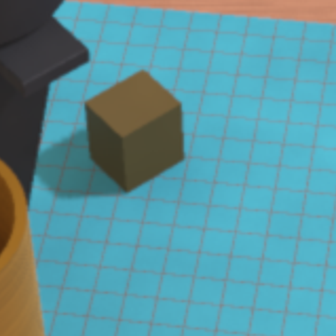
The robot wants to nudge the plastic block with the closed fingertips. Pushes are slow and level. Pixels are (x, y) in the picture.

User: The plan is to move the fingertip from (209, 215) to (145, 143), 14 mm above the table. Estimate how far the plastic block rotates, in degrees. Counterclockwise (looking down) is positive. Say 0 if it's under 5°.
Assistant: 0
